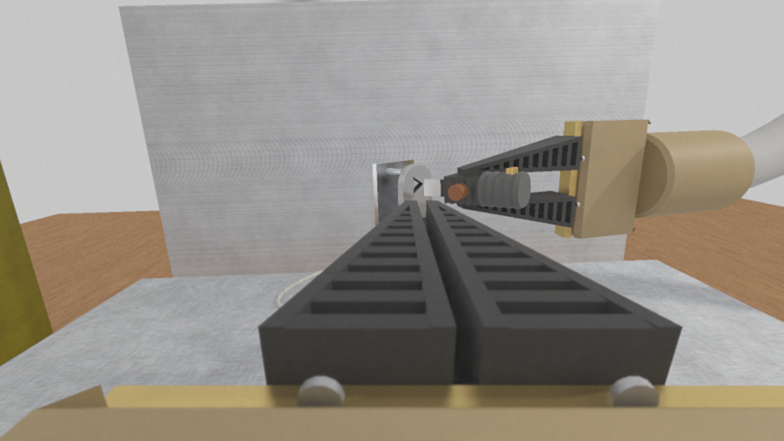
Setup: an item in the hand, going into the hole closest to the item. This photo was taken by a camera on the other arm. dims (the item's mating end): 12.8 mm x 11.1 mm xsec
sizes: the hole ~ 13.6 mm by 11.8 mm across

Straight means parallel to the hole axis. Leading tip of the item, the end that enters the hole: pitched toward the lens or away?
Toward the lens
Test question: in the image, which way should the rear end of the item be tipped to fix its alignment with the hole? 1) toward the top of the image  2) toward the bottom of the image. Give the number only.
2
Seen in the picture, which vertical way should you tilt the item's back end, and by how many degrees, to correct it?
Down, 5°
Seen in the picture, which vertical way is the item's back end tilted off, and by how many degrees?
Up, 5°
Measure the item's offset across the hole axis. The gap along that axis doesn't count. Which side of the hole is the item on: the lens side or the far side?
the lens side
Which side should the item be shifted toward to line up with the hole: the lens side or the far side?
the far side
